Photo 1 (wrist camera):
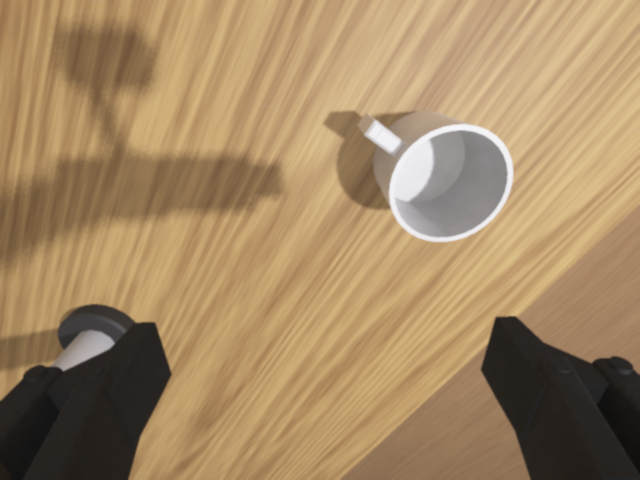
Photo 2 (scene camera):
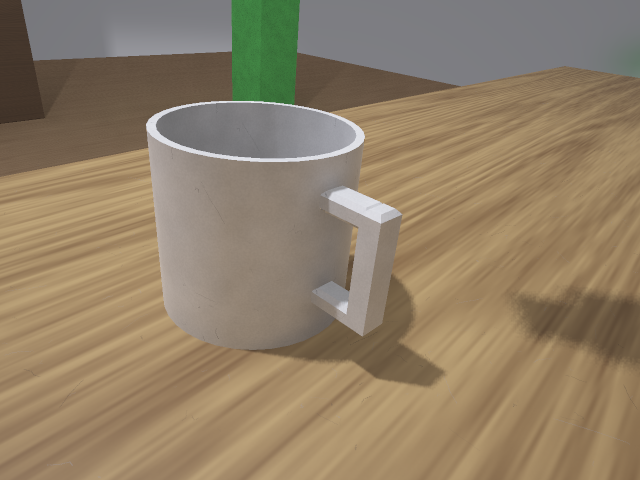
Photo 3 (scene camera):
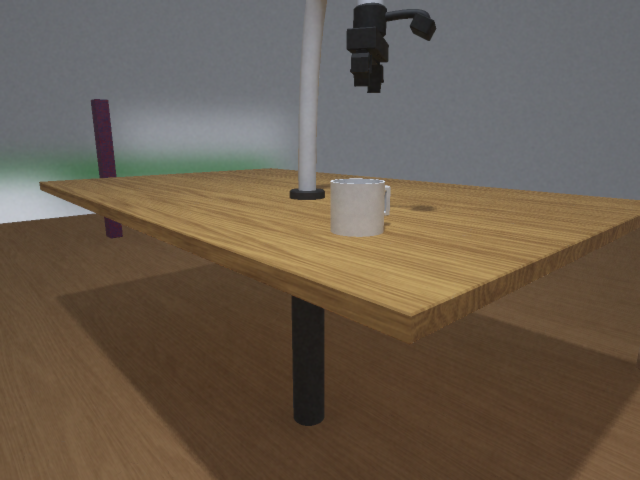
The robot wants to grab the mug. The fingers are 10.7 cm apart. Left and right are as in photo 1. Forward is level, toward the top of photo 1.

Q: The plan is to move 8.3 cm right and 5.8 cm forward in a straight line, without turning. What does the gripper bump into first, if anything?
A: Nothing
